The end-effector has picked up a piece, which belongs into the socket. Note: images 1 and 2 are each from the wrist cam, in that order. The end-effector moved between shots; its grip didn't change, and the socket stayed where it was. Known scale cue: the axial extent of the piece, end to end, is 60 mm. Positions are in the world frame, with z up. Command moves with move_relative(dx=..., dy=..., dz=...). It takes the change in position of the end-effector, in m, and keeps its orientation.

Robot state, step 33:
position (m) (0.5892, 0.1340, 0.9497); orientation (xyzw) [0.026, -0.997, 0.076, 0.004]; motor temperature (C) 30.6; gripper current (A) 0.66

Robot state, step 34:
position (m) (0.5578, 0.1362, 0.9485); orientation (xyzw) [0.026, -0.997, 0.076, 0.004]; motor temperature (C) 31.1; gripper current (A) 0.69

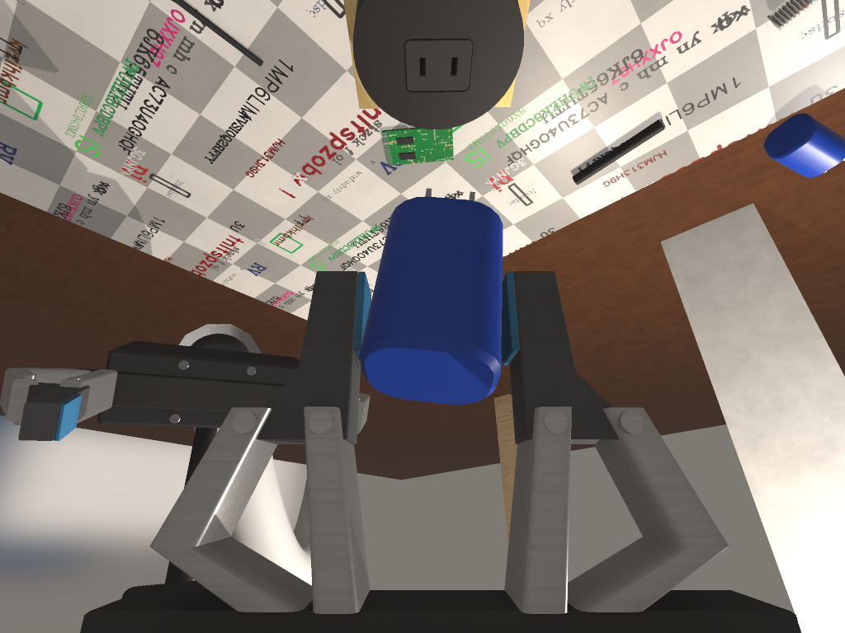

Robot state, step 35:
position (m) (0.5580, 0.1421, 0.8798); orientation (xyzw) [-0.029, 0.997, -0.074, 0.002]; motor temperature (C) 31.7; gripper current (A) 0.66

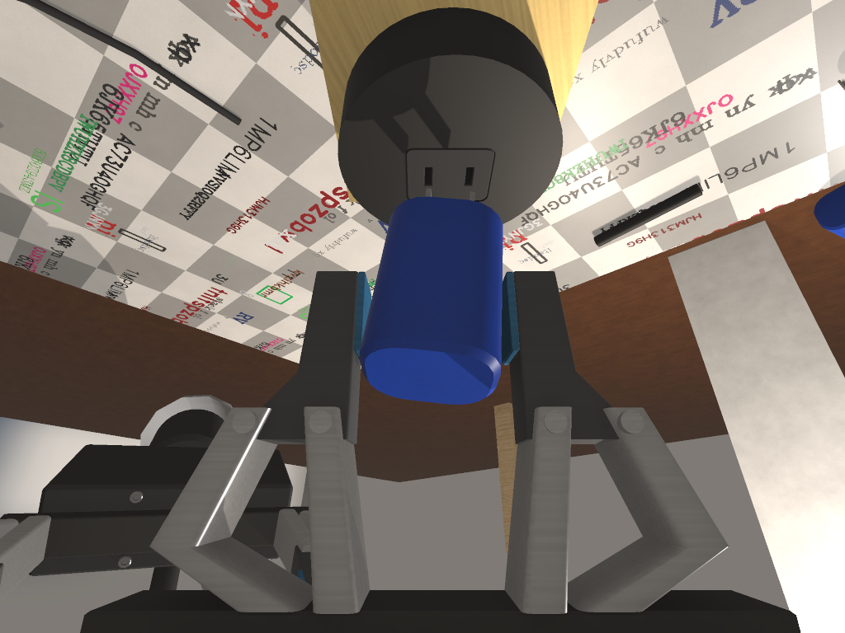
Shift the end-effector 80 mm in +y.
move_relative(dx=0.0000, dy=0.0800, dz=0.0000)

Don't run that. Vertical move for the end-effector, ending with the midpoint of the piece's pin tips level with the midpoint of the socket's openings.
move_relative(dx=0.0000, dy=0.0000, dz=-0.0100)

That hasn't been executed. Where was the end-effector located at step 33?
(0.5892, 0.1340, 0.9497)
